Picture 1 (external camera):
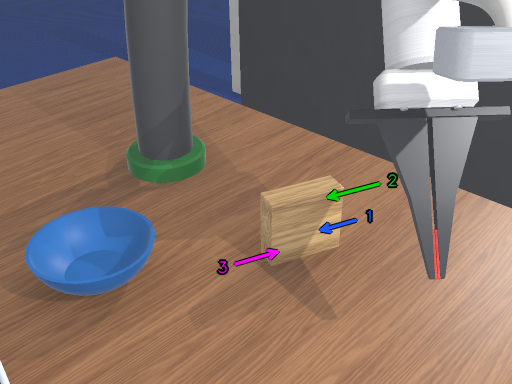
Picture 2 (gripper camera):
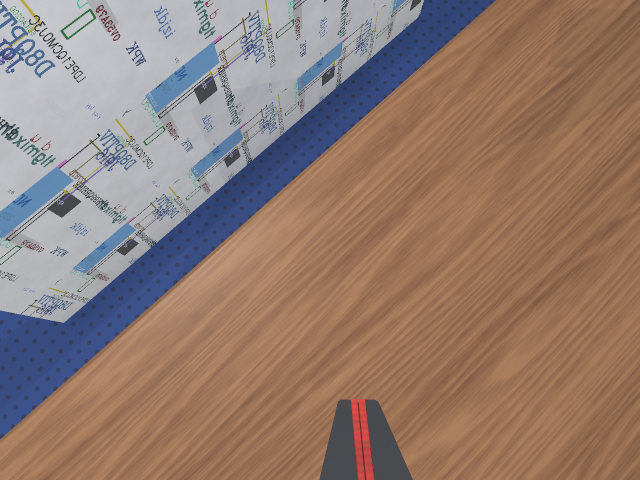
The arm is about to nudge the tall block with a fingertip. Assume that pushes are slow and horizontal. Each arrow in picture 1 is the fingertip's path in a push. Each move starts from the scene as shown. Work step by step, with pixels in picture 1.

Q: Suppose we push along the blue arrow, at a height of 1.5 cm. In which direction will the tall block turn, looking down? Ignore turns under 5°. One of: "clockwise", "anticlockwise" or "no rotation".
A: Center of mass: (301, 220)
Path: (355, 220) to (321, 230)
The line of the push goes through the center of mass.
That leaves almost no lever to turn it.
Answer: no rotation

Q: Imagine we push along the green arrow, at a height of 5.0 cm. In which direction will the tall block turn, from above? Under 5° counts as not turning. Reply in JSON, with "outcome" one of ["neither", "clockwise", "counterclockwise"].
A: Center of mass: (301, 220)
Path: (379, 183) to (328, 197)
Looking along the push, its line passes 0.2 cm left of the center of mass.
That leaves almost no lever to turn it.
Answer: {"outcome": "neither"}
